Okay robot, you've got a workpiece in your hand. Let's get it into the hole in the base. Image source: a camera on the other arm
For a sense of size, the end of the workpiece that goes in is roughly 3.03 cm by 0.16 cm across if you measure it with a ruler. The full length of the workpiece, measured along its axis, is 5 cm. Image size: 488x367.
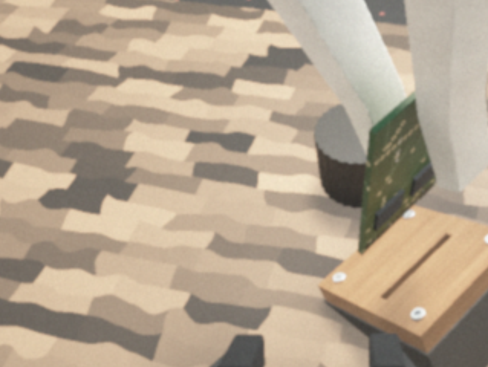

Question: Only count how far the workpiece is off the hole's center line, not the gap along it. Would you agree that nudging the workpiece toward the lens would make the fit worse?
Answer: Yes

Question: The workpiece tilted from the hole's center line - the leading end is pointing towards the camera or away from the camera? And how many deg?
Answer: 30° away

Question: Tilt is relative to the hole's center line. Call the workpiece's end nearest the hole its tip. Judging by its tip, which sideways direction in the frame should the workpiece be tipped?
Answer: Right
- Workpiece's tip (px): [396, 218]
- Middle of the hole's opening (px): [416, 265]
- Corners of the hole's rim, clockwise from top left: [379, 296], [445, 233], [451, 235], [385, 299]
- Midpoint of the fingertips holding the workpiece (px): [430, 167]
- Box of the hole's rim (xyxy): [379, 233, 451, 299]
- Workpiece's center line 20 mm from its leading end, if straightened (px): [373, 155]
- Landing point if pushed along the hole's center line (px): [419, 278]
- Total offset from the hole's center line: 0.0067 m
